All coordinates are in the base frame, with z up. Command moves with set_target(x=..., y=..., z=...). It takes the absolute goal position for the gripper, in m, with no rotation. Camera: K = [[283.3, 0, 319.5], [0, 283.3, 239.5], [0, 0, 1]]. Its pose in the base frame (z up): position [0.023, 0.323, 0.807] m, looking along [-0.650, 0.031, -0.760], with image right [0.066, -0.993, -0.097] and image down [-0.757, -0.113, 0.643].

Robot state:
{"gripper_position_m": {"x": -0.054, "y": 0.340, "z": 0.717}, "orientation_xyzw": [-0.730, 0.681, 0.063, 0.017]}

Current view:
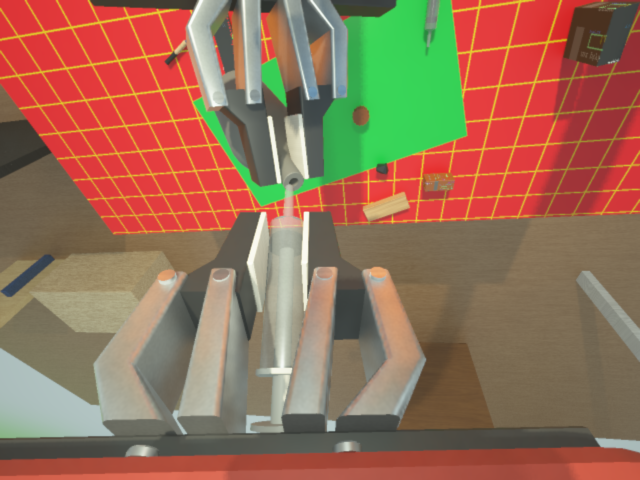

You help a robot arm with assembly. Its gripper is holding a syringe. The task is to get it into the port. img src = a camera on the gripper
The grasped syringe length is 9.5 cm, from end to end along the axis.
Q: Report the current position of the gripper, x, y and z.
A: {"x": -0.054, "y": 0.340, "z": 0.717}
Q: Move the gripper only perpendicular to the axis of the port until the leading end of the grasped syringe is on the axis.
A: set_target(x=-0.057, y=0.335, z=0.714)
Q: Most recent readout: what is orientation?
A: [-0.730, 0.681, 0.063, 0.017]
